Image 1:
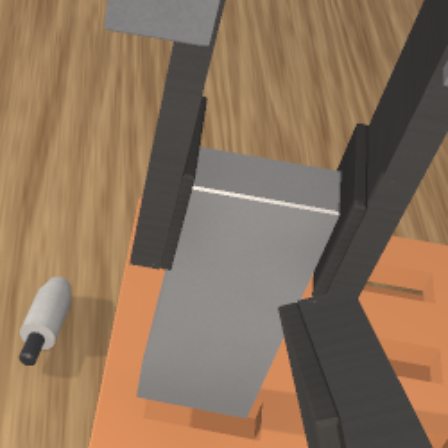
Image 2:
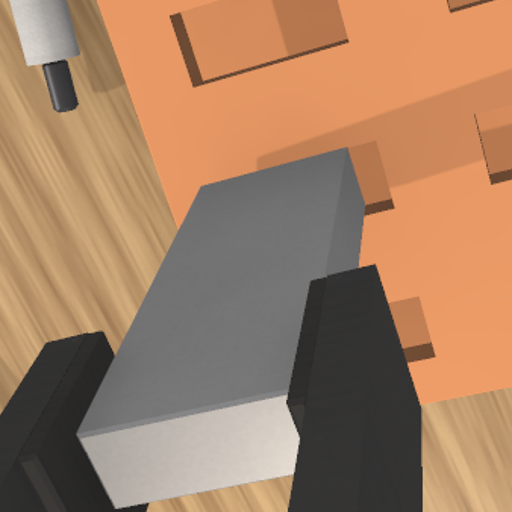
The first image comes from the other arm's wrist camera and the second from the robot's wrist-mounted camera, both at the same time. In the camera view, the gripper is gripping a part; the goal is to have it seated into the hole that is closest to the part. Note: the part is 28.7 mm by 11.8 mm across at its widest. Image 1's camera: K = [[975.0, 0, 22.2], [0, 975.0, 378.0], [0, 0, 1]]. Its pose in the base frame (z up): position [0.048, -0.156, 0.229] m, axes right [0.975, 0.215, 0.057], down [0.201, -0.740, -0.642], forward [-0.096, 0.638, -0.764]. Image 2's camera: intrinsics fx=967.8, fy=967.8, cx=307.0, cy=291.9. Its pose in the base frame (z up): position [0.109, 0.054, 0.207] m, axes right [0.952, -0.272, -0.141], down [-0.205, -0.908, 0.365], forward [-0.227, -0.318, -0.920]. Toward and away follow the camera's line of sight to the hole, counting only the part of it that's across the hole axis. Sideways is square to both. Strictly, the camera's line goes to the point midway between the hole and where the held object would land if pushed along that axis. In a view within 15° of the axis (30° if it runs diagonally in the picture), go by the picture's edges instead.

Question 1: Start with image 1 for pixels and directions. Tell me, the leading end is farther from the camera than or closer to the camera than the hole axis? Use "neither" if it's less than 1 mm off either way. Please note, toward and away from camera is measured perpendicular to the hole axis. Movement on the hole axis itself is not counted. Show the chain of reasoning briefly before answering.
Image 1: leading end at x=193, y=389, hole at x=203, y=409
Image 2: leading end at x=283, y=194, hole at x=308, y=194
Let g be the gap along the axis, d the offset away from image 1's camera, and s the offset to the right in image 1
s ≈ -4.0 mm
In image 1 it looks 4.1 mm out along the axis: 0.65 g + 0.76 d + 0.01 s = 4.1
In image 2 it looks 2.2 mm out along the axis: 0.3 g - 0.78 d - 0.54 s = 2.2
Solving: g = 4.4 mm, d = 1.7 mm
Answer: Farther
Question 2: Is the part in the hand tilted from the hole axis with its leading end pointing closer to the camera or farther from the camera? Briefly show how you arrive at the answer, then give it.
Leading end at x=193, y=389
50 mm back along its center line: x=235, y=268
If it were straight, that would be at x=236, y=247
The difference has a component of 19.1 px closer to the camera
At about 3.01 px/mm, that's 19.1 / 3.01 = 6.3 mm
Its rear end leans asin(6.3 / 50) = 7° that way, so its leading end points farther from the camera
Answer: Farther
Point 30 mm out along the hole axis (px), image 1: x=228, y=332
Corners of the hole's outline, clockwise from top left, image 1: x=149, y=379, x=262, y=401, x=260, y=440, x=143, y=418
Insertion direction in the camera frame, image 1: [-0.06, 0.64, 0.76]
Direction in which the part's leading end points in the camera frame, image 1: [-0.04, 0.54, 0.84]
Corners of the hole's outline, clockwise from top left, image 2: x=223, y=180, x=376, y=140, x=394, y=208, x=245, y=245
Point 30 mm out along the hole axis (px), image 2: x=283, y=244
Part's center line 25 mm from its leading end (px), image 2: x=265, y=253
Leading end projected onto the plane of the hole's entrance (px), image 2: x=286, y=188
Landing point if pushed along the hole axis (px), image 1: x=190, y=400
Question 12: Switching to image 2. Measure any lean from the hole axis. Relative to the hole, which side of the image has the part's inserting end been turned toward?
Left
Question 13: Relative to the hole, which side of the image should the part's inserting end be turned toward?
Right
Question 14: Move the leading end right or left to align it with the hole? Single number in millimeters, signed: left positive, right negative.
-4.2
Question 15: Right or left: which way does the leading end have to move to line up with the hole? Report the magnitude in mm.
4.2 mm right
